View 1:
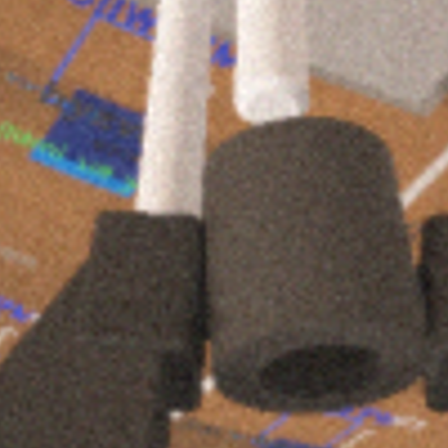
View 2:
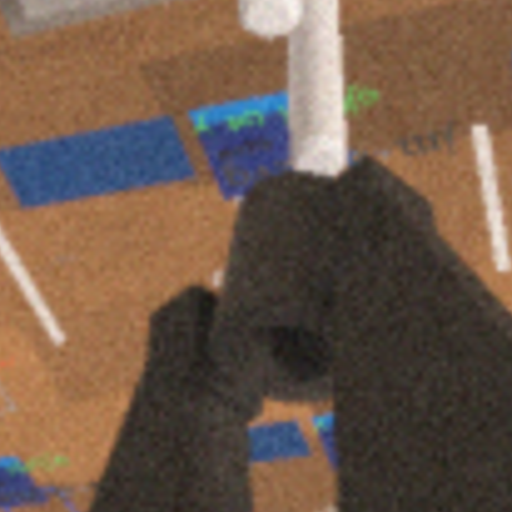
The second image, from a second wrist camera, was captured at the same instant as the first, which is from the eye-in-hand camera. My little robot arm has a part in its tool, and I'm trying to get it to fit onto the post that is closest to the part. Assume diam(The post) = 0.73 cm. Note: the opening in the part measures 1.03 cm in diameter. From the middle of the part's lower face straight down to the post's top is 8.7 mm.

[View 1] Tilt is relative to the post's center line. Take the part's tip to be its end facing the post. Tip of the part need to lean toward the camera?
No
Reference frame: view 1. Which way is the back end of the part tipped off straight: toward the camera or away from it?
The back end is tipped away from the camera.
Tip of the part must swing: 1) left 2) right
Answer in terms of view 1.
2
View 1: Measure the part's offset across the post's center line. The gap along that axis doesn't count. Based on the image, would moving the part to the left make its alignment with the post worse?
No
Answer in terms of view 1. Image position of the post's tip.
(272, 108)
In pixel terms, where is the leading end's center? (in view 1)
(297, 172)
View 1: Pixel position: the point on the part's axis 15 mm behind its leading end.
(315, 310)
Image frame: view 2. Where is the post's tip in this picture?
(318, 164)
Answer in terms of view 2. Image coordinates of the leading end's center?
(307, 222)
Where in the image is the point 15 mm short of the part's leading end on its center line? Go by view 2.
(293, 315)
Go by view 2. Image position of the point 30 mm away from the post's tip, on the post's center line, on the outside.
(323, 352)
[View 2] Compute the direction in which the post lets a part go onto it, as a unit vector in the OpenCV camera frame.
[0.00, -0.72, 0.70]
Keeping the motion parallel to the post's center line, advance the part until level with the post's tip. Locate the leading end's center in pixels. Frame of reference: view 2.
(306, 173)
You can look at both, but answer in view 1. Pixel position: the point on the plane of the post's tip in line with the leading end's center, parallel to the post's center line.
(295, 107)
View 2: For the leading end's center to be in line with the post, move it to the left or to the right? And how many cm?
0.15 cm right
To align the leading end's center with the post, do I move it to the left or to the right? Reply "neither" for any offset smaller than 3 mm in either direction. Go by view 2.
neither
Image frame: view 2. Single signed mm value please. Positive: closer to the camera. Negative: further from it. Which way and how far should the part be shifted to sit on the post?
1.6
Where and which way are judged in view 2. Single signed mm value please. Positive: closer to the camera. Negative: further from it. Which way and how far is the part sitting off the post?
-1.6
